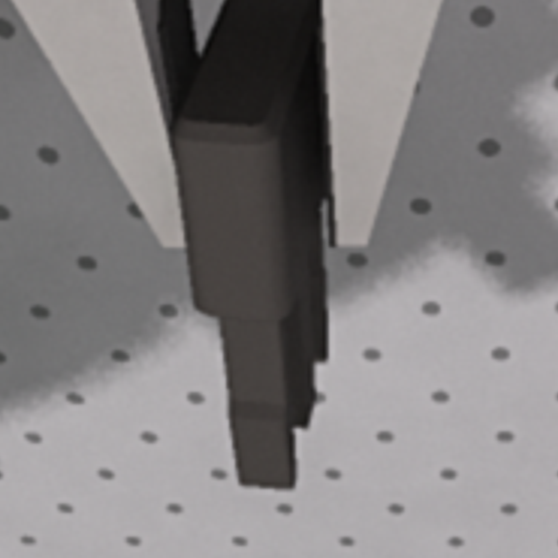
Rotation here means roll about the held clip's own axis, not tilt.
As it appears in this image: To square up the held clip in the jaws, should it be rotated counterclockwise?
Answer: Yes

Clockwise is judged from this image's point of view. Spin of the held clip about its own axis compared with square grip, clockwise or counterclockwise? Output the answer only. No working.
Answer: Clockwise

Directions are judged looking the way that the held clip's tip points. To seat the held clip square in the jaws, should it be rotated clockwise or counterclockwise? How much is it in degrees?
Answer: 9.2° counterclockwise
